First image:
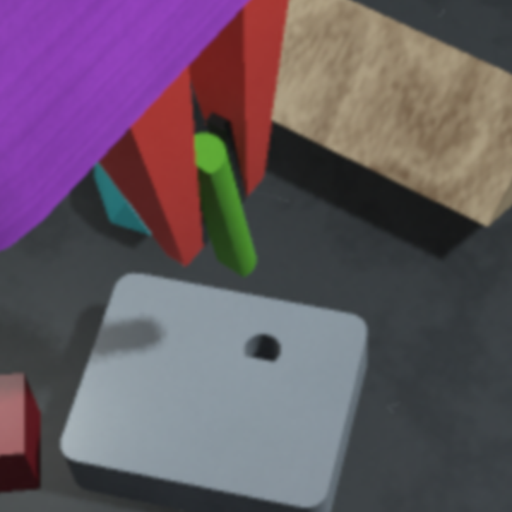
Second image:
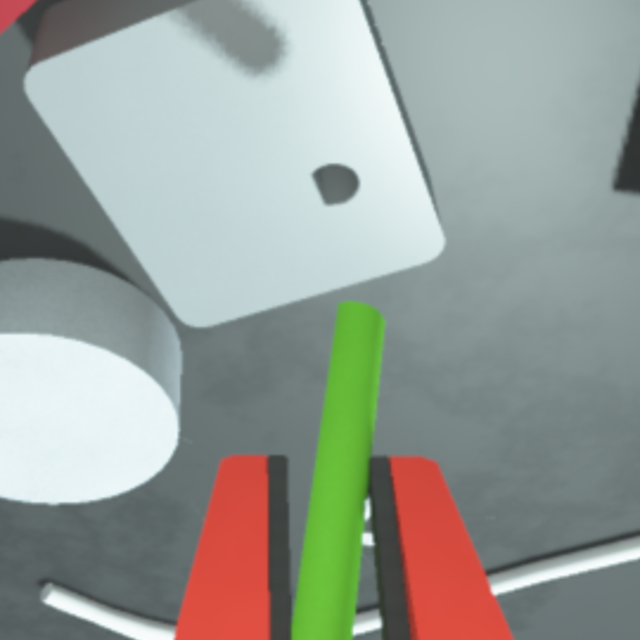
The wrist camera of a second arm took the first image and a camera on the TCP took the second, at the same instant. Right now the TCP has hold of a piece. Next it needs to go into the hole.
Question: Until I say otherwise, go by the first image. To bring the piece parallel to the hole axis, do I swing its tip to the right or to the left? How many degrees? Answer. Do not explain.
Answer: Left, 4°
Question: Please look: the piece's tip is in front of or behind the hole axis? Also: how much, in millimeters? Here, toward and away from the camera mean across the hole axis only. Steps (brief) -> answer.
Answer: The first image: tip at (236, 260), hole at (262, 349)
The second image: tip at (354, 321), hole at (332, 185)
Let g be the gap along the axis, d the offset away from the first image's camera, and s the offset to the right in the first image
s ≈ -2.9 mm
In the first image it looks 17.5 mm out along the axis: 0.49 g + 0.87 d + 0.01 s = 17.5
In the second image it looks 16.6 mm out along the axis: 0.63 g - 0.43 d + 0.64 s = 16.6
Solving: g = 31.1 mm, d = 2.6 mm
So: Behind, 2.6 mm
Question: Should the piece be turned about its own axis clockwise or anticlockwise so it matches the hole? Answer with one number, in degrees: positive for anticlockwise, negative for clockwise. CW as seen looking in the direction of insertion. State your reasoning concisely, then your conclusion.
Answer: Across its tip, its midline runs from (227, 272) to (245, 248)
Matched to the hole, that would run from (233, 274) to (240, 246)
So it's rolled about 22° clockwise
So: +22
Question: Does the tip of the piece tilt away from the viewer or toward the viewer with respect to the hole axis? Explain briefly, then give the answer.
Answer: If it were straight, the piece would be seen about 33° from end-on
It's seen about 23° from end-on
Its back end leans 33 - 23 = 10° toward the viewer, so its tip points away from the viewer
So: Away
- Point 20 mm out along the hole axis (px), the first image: (256, 300)
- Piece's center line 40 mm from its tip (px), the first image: (208, 171)
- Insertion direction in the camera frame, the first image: [0.00, 0.48, 0.88]
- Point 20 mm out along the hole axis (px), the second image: (344, 281)
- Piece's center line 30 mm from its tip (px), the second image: (324, 547)
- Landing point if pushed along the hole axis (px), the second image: (334, 163)
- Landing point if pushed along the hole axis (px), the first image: (247, 340)
